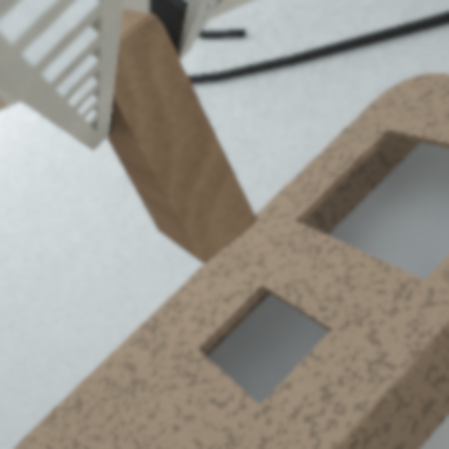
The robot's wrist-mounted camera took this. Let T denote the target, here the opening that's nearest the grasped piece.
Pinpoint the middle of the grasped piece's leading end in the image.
[207, 228]
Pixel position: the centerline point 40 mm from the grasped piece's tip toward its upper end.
[122, 64]
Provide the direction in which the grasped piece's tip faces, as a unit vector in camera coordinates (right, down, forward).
[0.43, 0.83, 0.36]
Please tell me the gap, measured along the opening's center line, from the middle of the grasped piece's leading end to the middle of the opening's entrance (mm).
31.0 mm
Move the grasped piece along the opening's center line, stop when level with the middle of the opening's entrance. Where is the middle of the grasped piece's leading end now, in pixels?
[280, 329]
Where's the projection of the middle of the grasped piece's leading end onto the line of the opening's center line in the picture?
[187, 239]
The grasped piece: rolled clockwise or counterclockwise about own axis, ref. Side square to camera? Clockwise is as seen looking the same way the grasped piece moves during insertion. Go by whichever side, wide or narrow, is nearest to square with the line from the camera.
counterclockwise
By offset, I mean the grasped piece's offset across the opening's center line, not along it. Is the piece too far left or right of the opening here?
right
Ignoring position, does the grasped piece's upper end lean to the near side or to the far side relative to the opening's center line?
near side
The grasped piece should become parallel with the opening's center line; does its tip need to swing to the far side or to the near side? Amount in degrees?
near side, 3 degrees
